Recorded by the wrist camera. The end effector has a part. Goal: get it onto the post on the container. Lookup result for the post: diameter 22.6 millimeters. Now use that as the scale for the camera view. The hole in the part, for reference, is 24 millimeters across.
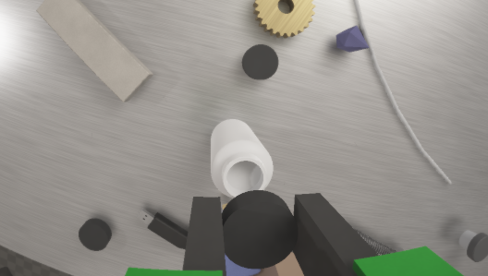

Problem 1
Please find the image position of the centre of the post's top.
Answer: (245, 178)
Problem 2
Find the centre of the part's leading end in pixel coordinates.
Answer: (255, 222)
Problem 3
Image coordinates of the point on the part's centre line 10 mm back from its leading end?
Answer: (259, 234)
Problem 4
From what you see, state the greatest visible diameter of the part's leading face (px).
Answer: 72 px
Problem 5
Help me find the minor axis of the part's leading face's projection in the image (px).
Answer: 62 px
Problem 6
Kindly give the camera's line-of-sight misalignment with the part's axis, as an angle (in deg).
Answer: 26°
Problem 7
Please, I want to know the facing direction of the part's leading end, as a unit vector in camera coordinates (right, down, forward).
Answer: [0.00, -0.02, 1.00]
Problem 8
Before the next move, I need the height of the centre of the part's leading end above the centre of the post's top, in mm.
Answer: 44 mm
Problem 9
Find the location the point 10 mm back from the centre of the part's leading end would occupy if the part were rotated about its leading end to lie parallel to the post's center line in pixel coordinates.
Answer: (259, 234)
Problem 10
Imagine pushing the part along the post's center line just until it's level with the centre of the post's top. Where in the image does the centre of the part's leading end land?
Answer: (244, 185)
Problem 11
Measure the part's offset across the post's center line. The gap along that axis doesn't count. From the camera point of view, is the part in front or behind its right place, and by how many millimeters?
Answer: Behind, 4 mm
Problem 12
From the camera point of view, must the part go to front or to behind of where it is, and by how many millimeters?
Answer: To front, 4 mm
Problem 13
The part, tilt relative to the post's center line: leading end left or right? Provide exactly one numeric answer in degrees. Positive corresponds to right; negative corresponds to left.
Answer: 0
